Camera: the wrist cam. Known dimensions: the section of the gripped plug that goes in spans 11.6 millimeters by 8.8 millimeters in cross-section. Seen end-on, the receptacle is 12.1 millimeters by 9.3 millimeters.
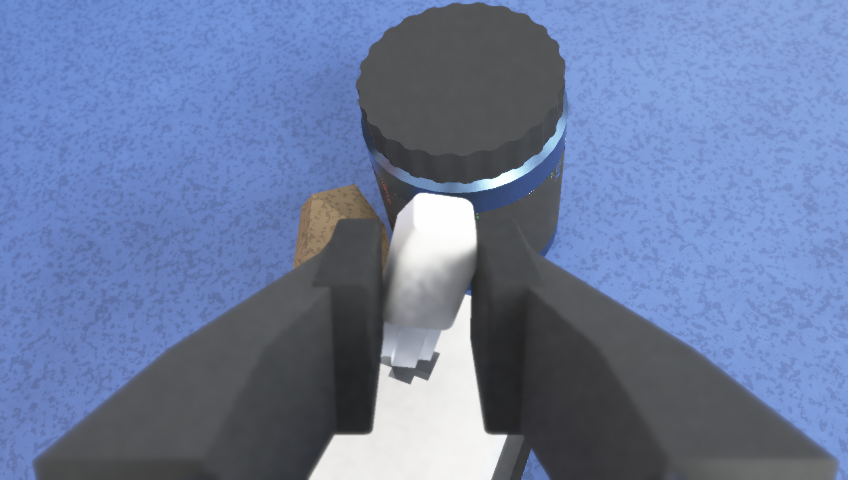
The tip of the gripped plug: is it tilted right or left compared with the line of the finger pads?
Left
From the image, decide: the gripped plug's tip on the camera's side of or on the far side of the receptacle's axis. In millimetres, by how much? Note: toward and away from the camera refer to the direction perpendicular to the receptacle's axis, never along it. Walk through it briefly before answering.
Tip at (403,345), receptacle at (409,358)
Gap along the axis ≈ 9.5 mm
Pushed straight in, it lands at (408,364)
Its miss has a component of 5.6 px towards the camera
Scale that way ≈ 4.07 px/mm
Offset = 5.6 / 4.07 = 1.4 mm
So: 1.4 mm to the camera's side
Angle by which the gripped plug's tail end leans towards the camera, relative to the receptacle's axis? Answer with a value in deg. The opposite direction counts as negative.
-4
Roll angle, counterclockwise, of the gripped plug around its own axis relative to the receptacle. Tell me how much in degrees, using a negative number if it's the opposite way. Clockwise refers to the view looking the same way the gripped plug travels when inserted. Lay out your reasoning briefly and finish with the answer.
Across its tip, its midline runs from (375,342) to (429,348)
Matched to the receptacle, that would run from (378,333) to (427,357)
So it's rolled about 24° counterclockwise
So: +24
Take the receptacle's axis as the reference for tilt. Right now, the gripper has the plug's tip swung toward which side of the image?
Left
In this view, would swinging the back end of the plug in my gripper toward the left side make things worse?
No
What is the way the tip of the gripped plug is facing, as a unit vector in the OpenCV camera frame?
[-0.20, 0.67, 0.71]
